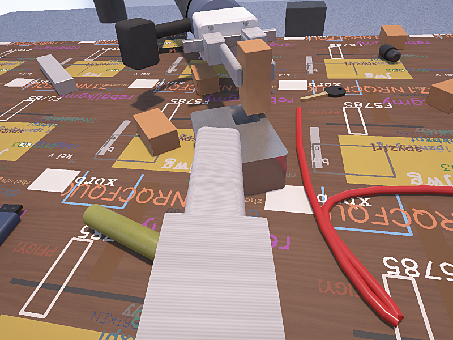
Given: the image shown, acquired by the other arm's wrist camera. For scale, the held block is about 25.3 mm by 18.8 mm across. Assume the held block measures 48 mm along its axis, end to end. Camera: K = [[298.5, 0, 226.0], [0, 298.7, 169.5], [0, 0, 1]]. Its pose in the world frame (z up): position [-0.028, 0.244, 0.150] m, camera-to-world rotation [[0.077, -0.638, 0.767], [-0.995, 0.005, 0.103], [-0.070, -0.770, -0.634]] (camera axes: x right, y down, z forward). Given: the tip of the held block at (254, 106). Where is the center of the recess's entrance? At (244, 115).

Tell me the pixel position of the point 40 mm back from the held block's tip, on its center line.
(253, 56)
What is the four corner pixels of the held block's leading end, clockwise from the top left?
(240, 101), (260, 98), (269, 111), (247, 115)
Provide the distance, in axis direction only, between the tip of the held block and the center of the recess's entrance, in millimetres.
4 mm
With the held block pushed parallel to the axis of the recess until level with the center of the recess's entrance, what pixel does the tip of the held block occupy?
(254, 111)
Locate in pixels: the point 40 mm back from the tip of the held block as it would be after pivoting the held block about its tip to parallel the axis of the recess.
(253, 56)
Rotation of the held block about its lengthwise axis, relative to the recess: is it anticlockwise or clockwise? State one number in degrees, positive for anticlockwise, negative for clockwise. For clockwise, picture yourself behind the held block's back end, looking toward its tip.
1
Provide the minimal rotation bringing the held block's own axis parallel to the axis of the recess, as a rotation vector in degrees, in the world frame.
[0, 0, 0]
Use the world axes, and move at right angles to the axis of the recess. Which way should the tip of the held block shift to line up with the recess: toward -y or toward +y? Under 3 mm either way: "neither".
+y
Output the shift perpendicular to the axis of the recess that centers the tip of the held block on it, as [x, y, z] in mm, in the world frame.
[-5.3, 8.0, 0.0]
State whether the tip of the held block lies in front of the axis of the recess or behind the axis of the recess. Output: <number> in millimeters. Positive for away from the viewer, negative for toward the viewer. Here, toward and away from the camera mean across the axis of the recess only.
5
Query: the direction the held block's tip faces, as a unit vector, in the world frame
[0.00, 0.00, -1.00]
